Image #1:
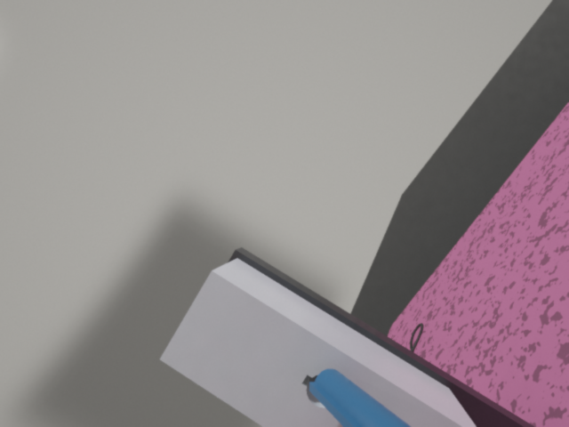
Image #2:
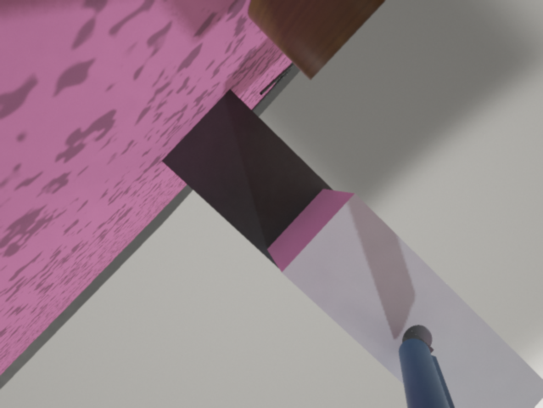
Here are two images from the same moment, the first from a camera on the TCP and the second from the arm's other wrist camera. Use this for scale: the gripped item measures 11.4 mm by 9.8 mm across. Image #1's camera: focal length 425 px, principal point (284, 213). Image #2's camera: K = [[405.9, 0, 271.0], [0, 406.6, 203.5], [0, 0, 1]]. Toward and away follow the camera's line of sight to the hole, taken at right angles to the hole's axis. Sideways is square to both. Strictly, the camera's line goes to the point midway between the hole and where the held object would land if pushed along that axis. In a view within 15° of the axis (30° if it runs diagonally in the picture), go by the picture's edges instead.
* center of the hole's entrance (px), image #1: (323, 390)
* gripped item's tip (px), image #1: (329, 384)
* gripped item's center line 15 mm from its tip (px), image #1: (348, 402)
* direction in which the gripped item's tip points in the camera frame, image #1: [-0.26, 0.07, 0.96]
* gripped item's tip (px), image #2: (414, 353)
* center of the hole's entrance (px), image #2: (417, 340)
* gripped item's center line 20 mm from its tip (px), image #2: (421, 383)
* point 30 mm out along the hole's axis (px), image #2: (472, 387)
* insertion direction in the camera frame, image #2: [-0.12, -0.07, 0.99]
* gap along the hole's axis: 3.4 mm
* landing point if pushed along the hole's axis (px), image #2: (409, 349)
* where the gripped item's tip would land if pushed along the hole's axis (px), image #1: (329, 380)
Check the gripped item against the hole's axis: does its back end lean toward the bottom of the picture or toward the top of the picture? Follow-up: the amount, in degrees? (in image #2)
13° down
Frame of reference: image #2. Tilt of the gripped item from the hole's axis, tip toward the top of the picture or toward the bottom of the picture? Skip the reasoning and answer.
up
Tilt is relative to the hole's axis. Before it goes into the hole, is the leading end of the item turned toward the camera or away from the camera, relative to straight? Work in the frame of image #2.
away
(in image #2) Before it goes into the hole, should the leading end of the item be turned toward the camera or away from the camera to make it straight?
toward
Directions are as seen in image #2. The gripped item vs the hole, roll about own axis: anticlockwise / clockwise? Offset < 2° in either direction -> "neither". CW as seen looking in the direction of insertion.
anticlockwise
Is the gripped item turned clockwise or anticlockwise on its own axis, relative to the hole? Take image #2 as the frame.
anticlockwise
